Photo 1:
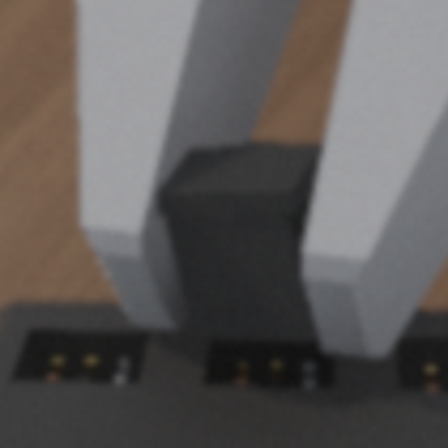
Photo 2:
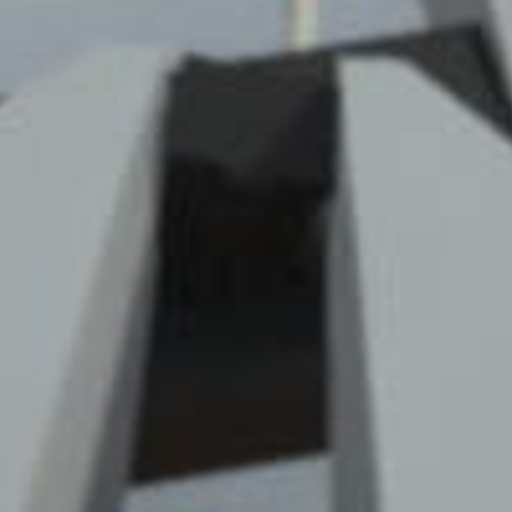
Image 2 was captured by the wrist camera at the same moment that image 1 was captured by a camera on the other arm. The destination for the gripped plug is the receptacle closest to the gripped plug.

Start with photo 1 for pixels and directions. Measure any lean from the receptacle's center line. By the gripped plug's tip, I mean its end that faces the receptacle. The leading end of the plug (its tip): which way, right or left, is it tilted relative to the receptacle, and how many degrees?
Right, 11°
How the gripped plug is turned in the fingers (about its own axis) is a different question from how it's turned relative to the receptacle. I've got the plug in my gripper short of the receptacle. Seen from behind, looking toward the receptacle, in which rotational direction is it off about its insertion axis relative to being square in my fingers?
Clockwise
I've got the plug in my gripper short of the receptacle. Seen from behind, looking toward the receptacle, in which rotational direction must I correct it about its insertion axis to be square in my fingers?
Counter-clockwise
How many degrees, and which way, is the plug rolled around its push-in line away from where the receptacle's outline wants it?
18° clockwise.
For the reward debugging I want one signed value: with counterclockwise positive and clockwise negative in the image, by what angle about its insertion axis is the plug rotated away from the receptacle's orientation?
-18°
